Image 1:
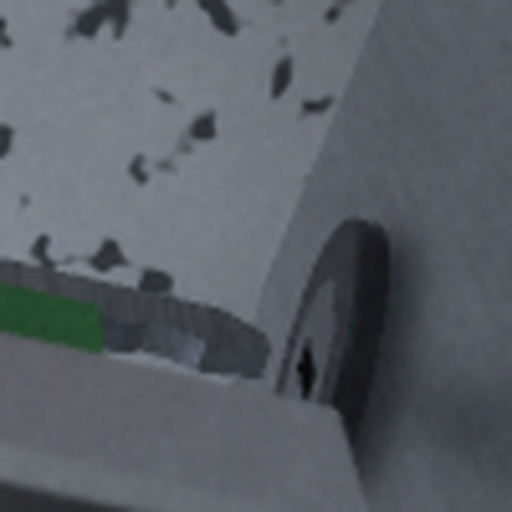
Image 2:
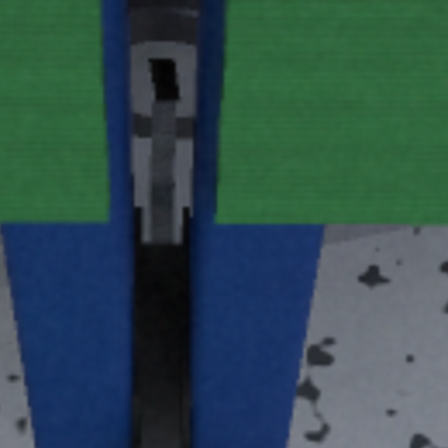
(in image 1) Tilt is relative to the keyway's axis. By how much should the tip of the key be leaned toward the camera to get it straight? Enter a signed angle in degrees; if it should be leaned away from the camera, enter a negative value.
4°
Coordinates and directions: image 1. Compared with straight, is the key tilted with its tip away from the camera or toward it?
It's tilted with its tip away from the camera.
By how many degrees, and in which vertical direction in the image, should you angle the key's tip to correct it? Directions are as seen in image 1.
4° down
